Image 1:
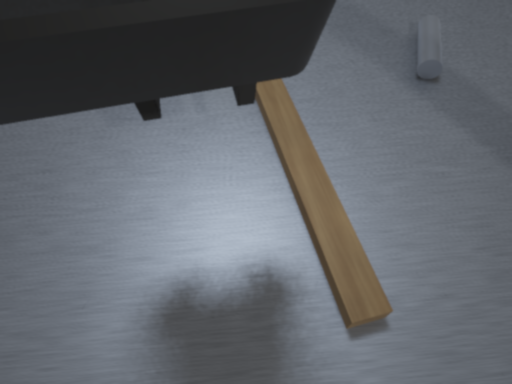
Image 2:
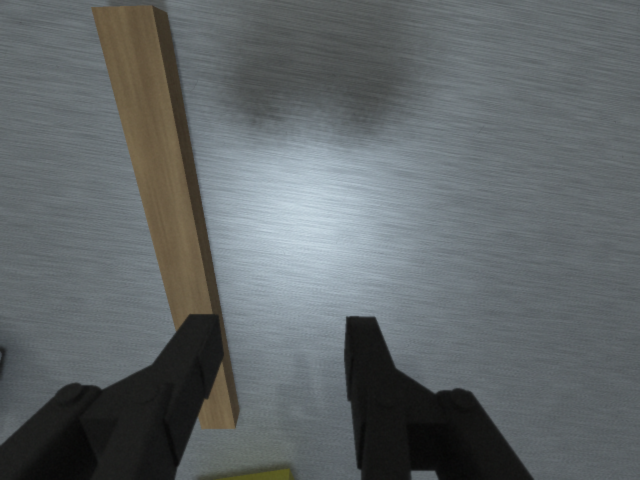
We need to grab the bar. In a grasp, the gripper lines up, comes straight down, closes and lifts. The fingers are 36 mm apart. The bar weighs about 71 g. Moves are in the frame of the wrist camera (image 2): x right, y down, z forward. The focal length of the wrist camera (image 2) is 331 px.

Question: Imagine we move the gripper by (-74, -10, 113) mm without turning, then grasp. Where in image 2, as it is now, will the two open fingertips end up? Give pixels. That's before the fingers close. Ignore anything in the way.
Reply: (157, 267) and (214, 268)

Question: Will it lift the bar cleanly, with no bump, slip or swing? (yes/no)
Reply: yes

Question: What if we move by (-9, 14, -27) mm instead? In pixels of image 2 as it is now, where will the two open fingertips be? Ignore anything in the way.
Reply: (139, 439) and (309, 441)

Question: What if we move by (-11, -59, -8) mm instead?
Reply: (169, 123) and (304, 125)
